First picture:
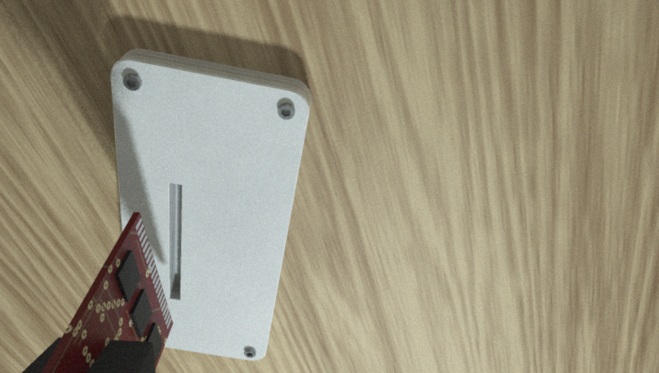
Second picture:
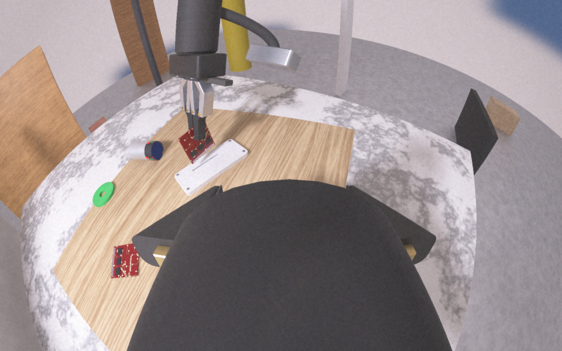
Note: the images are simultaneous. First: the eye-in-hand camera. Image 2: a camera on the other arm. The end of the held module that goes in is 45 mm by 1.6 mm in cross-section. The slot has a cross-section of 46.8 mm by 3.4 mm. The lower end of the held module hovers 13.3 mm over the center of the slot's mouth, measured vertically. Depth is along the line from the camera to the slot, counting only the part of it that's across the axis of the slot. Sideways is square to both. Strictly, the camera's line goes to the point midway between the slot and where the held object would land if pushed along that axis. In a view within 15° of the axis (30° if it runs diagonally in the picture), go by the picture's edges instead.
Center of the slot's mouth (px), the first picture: [175, 246]
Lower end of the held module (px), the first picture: [155, 272]
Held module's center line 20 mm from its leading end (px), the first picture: [127, 334]
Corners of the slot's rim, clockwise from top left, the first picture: [169, 183], [181, 185], [179, 299], [169, 298]
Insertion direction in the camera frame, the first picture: [0.05, -0.58, 0.81]
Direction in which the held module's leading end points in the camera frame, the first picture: [0.08, -0.62, 0.78]
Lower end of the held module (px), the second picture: [203, 153]
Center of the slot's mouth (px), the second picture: [205, 161]
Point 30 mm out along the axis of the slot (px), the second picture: [199, 146]
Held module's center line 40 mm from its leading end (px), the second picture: [193, 132]
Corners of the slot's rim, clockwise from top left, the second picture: [192, 169], [217, 152], [219, 153], [193, 171]
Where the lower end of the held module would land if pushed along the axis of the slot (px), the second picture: [206, 160]
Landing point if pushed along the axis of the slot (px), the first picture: [170, 240]

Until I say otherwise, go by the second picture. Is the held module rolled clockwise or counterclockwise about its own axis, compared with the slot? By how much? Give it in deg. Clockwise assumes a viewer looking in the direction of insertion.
Counterclockwise, 10 degrees

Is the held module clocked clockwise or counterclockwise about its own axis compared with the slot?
Counterclockwise

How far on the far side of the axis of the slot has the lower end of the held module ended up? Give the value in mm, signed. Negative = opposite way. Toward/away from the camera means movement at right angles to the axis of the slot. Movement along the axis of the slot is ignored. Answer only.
1.9

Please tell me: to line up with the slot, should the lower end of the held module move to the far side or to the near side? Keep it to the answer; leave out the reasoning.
Near side

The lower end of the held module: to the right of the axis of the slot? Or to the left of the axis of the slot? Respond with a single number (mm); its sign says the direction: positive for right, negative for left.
1.7

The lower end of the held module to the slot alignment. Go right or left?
Left
